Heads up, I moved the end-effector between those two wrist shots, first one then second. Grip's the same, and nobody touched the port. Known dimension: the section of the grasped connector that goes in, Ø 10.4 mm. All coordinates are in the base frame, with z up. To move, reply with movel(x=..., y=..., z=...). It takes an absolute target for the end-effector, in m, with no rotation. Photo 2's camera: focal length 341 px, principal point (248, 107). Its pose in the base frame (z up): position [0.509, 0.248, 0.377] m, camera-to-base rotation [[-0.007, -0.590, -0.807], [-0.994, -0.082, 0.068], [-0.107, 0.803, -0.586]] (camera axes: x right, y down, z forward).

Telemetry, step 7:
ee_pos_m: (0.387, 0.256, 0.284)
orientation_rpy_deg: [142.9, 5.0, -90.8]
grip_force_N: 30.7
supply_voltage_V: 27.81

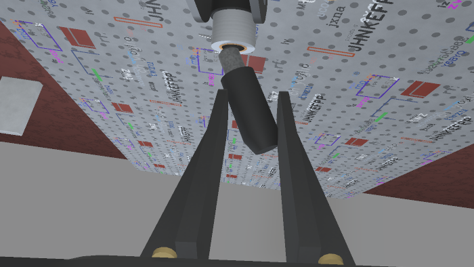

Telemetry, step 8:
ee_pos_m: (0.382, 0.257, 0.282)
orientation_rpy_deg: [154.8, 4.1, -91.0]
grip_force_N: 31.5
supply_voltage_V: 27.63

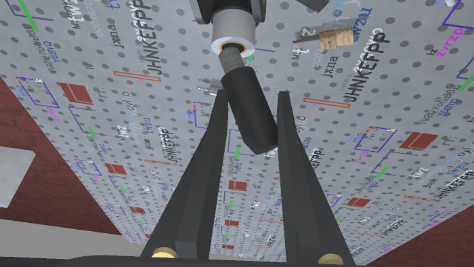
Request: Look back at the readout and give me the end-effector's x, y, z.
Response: (0.382, 0.257, 0.282)
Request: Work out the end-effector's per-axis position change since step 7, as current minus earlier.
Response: (-0.005, 0.001, -0.002)
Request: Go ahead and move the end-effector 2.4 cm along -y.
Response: movel(x=0.382, y=0.233, z=0.282)
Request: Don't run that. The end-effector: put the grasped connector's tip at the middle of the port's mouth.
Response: movel(x=0.382, y=0.254, z=0.280)
